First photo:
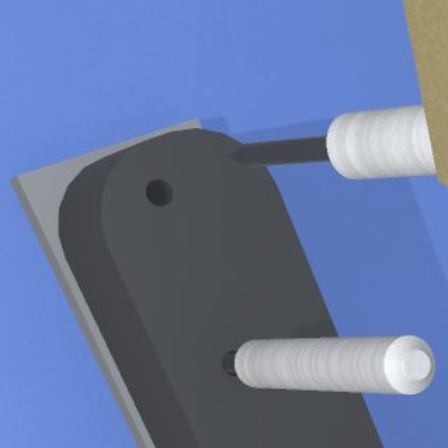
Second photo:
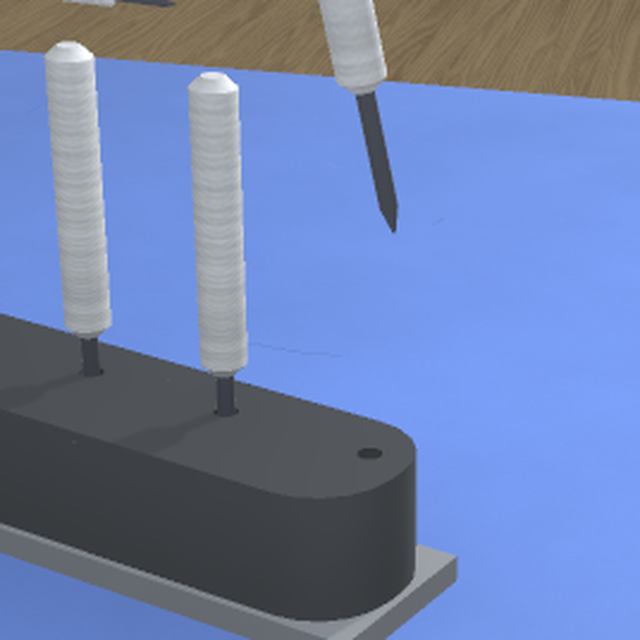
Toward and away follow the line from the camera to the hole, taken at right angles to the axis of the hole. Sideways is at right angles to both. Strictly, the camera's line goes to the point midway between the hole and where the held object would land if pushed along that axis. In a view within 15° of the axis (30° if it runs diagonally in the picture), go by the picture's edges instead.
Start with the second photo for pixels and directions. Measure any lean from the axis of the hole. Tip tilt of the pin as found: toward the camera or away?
As found, the tip is tilted 3.3° away from the camera.
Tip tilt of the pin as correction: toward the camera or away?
As correction, the tip should be tilted 3.3° toward the camera.
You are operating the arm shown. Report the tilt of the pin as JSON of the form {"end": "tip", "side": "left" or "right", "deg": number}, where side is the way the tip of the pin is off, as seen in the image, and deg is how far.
{"end": "tip", "side": "right", "deg": 10.8}
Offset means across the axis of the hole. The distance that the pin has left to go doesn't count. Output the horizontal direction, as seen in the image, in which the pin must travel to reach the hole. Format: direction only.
left
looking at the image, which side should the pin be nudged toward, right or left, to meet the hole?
left
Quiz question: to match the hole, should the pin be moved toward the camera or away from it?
Toward it
